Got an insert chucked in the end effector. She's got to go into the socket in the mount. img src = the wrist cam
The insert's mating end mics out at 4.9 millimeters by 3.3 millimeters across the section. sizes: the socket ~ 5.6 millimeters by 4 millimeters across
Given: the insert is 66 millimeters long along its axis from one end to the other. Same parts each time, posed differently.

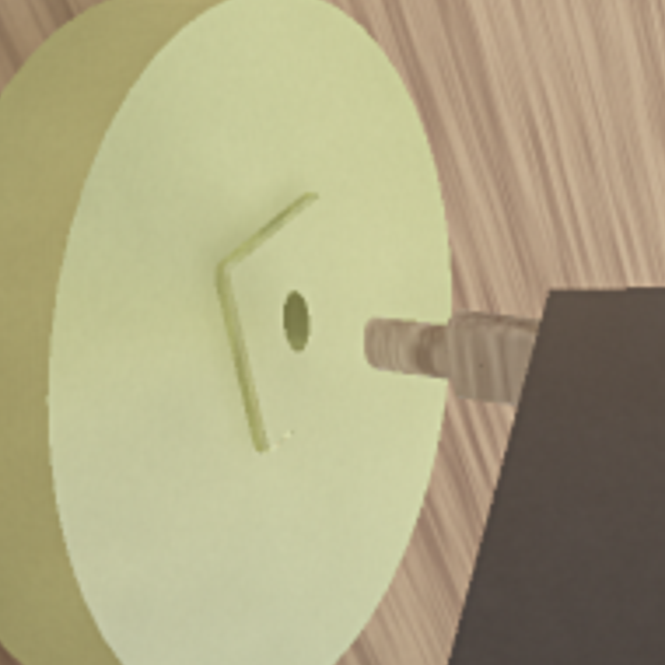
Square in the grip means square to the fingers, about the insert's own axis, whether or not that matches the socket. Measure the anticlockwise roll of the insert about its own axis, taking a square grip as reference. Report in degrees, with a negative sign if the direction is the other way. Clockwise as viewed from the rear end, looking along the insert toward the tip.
4.0
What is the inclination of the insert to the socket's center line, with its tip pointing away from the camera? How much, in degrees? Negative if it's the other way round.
1.0
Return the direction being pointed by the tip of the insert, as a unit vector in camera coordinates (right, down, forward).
[-0.92, -0.10, 0.39]

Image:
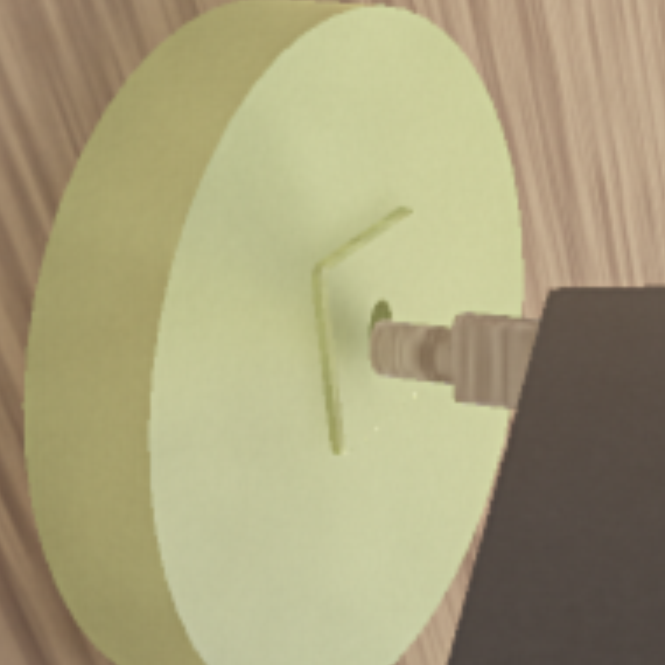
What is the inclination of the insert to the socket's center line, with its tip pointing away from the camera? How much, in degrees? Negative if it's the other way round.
4.0
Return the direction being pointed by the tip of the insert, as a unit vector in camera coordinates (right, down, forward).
[-0.90, -0.09, 0.44]

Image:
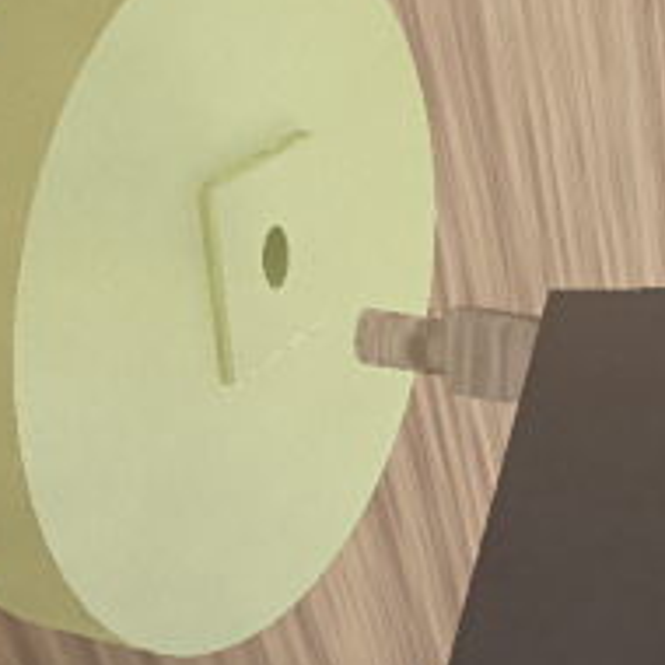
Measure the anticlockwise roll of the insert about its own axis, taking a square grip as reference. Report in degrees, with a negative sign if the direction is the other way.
-7.3
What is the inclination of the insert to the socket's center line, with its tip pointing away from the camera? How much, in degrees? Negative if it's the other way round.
-4.8
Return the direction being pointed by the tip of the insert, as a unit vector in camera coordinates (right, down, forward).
[-0.95, -0.13, 0.28]

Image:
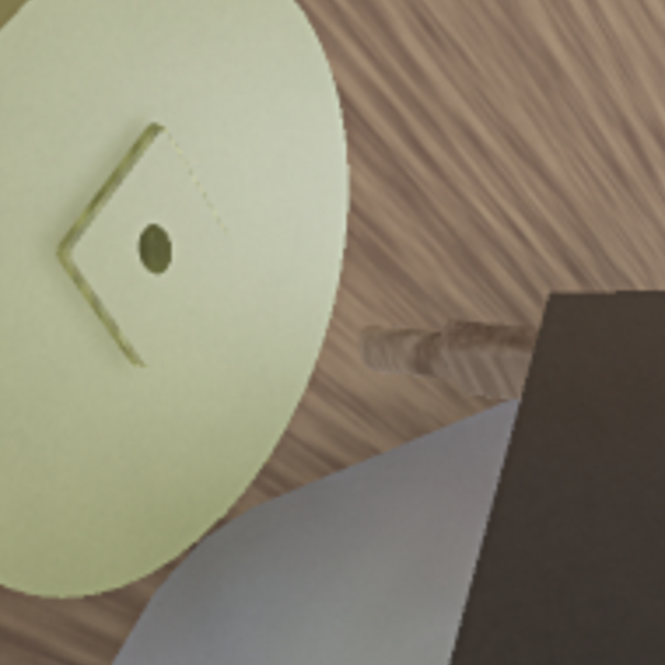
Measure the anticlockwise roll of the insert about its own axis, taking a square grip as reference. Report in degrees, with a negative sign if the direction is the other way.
30.1
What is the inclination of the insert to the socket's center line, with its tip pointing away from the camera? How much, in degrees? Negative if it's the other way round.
-2.2
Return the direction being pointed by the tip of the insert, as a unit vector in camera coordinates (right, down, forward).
[-0.93, -0.08, 0.37]

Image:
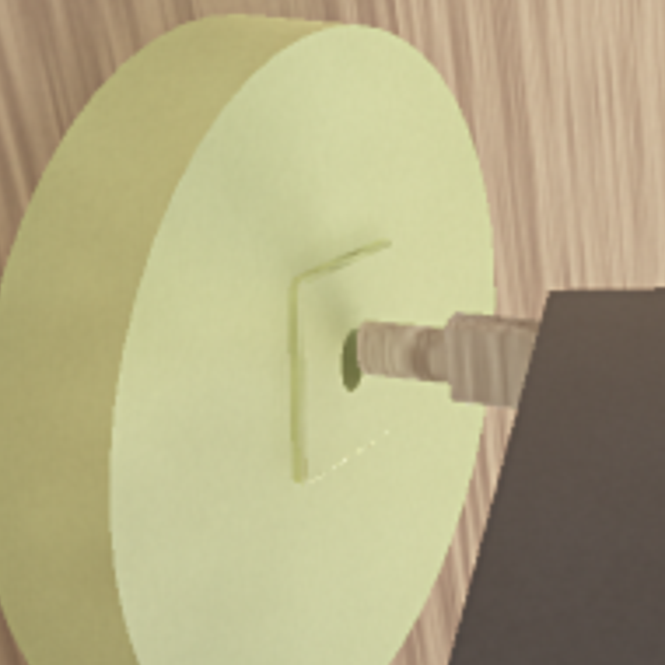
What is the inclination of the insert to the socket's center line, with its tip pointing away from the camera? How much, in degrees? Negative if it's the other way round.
-1.8
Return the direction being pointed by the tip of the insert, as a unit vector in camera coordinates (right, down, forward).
[-0.94, -0.09, 0.32]

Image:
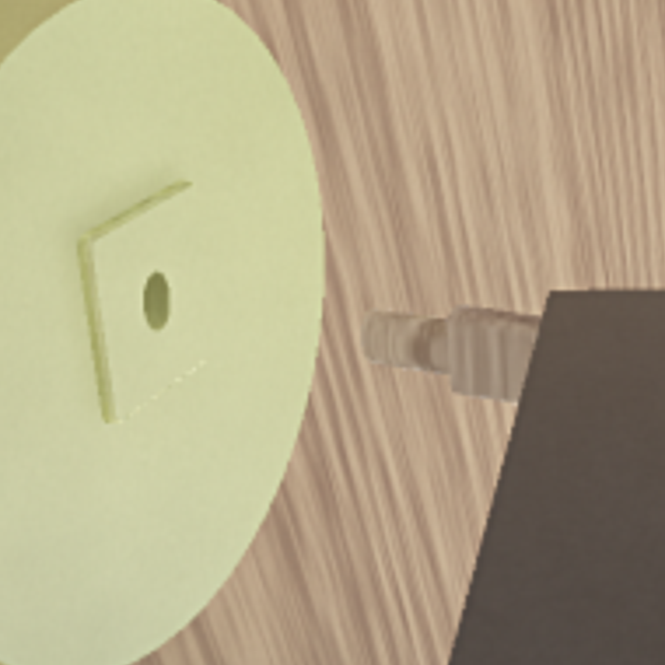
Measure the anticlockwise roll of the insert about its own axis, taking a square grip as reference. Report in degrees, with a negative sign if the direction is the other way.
0.0
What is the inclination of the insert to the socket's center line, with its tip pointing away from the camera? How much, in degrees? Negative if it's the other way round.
0.0
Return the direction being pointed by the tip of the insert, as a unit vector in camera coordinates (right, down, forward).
[-0.93, -0.13, 0.35]
